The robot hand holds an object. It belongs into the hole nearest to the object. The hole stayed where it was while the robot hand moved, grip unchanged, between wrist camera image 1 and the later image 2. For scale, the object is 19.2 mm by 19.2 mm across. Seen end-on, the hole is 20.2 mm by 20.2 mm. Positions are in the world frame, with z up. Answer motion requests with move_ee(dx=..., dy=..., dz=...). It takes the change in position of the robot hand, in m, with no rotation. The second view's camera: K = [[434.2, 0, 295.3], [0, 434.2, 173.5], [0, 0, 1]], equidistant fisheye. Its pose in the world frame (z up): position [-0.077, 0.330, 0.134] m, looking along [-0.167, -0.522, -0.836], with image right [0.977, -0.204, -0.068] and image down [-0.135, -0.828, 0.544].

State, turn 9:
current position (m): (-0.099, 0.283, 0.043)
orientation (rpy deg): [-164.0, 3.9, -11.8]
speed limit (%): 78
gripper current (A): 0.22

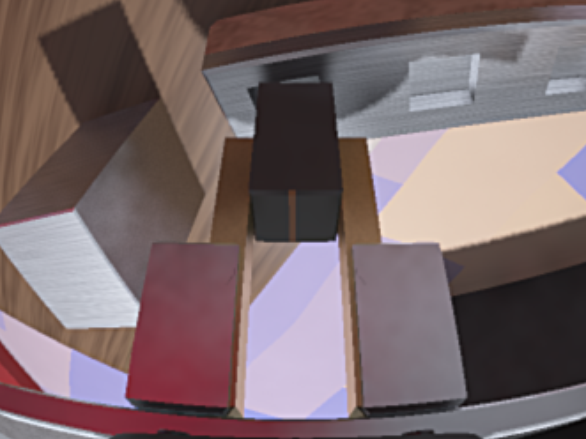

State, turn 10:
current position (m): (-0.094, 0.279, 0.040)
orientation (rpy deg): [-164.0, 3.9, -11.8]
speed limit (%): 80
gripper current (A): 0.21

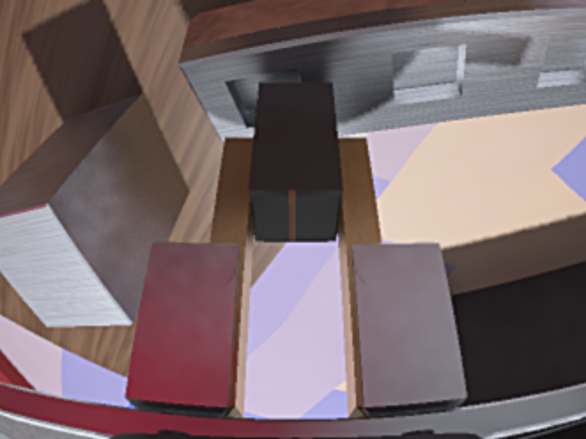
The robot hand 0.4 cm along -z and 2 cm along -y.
move_ee(dx=0.000, dy=-0.020, dz=-0.004)
